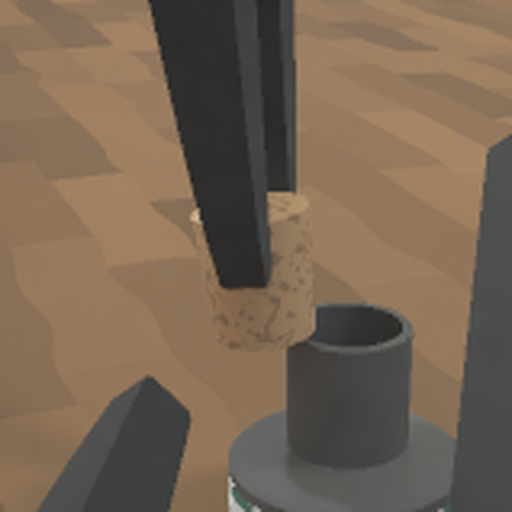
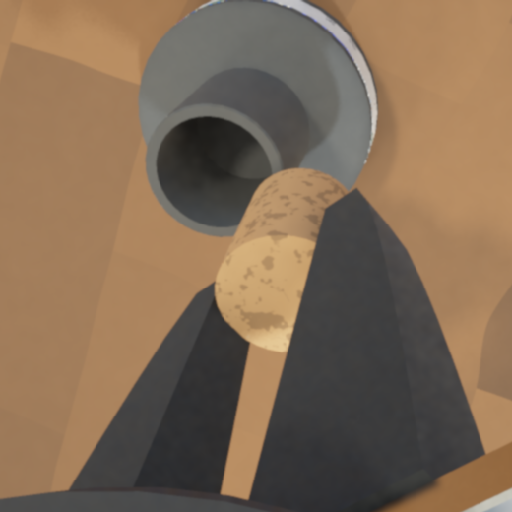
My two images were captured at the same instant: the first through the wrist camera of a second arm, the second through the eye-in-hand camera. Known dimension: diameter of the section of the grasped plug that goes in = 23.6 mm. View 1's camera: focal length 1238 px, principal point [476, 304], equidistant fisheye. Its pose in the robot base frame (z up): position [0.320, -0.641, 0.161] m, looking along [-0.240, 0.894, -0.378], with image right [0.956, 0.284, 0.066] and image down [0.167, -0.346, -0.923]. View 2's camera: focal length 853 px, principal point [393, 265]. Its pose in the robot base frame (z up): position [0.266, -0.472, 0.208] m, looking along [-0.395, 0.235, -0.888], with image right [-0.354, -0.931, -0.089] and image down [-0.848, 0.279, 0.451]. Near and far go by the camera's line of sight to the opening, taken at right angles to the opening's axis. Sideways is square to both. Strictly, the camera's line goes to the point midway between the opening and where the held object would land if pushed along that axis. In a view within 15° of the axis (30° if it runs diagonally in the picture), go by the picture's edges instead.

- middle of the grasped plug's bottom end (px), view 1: [266, 331]
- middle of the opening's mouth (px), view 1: [349, 325]
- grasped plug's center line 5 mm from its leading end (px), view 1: [263, 310]
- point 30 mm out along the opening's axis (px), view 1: [353, 198]
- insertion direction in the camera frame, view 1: [-0.07, 0.92, 0.38]
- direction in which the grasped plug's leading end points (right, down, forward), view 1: [0.06, 0.93, 0.37]
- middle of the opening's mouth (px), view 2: [214, 173]
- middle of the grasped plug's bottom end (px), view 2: [303, 216]
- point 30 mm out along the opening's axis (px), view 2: [165, 236]
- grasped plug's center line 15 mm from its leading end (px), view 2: [295, 256]
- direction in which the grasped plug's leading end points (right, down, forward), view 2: [0.02, -0.54, 0.84]
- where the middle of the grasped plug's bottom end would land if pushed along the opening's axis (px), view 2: [305, 213]
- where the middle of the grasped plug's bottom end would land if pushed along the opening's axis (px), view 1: [266, 337]
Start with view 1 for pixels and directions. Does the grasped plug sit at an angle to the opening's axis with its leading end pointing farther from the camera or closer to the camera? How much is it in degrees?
1.5° closer
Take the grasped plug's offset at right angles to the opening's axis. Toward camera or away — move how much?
7.4 mm away from the camera.
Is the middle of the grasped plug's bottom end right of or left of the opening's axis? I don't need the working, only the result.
left
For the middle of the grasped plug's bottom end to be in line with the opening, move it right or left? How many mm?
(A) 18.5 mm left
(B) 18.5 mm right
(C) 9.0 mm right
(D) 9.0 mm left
B
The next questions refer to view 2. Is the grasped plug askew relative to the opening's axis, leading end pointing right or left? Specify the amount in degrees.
6.6° left
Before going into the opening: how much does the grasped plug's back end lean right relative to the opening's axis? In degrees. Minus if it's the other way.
6.6
